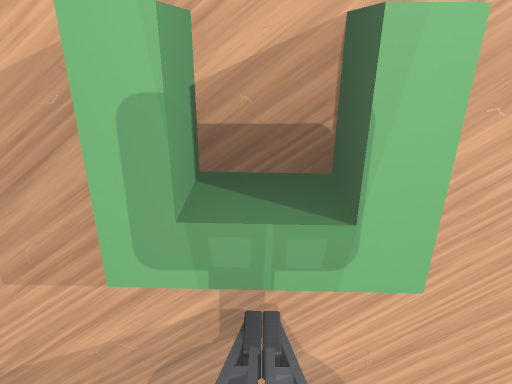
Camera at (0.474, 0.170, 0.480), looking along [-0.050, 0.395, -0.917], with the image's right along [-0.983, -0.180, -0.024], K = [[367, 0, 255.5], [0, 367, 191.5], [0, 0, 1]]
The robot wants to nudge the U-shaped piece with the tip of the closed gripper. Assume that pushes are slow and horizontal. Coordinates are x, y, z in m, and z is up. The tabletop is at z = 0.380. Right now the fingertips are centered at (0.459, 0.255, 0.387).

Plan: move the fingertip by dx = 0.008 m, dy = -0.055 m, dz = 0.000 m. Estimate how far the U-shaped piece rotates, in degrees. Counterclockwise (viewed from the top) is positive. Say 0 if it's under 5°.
0
